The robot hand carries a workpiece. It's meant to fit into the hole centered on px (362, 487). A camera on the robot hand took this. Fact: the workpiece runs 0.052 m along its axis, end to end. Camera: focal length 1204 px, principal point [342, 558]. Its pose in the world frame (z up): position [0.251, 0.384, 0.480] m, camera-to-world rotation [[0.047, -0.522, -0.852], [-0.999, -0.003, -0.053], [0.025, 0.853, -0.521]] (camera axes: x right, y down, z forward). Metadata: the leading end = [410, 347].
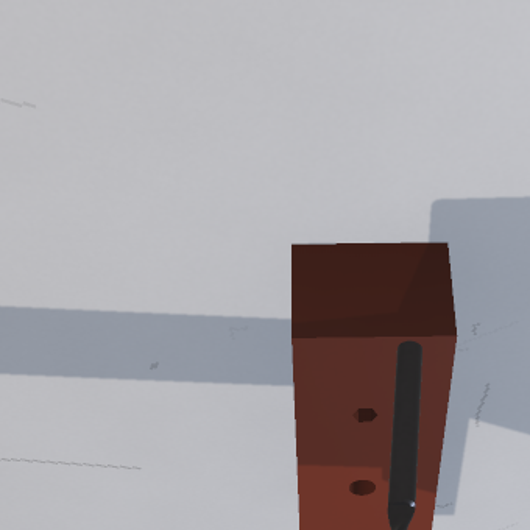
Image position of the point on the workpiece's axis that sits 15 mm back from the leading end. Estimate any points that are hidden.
[404, 446]
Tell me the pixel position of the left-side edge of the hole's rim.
[348, 488]
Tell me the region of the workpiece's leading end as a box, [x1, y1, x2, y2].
[397, 339, 422, 355]
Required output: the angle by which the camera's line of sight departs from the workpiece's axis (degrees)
49
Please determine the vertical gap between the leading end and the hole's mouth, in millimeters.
7.6
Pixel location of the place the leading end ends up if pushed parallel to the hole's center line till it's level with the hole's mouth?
[406, 301]
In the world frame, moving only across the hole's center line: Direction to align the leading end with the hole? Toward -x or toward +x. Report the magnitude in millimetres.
40.9 mm -x
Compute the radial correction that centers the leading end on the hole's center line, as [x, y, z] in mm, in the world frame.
[-40.9, 3.1, 0.0]
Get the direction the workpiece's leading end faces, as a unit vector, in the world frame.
[0.01, -0.09, -1.00]
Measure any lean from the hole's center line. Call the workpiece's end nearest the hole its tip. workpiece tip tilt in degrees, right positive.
5
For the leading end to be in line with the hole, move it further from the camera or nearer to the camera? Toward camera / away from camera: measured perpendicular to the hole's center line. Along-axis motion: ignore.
Further
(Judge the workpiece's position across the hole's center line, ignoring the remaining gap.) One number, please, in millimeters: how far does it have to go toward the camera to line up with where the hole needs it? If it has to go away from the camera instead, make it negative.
-40.3 mm
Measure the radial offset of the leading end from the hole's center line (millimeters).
41.0
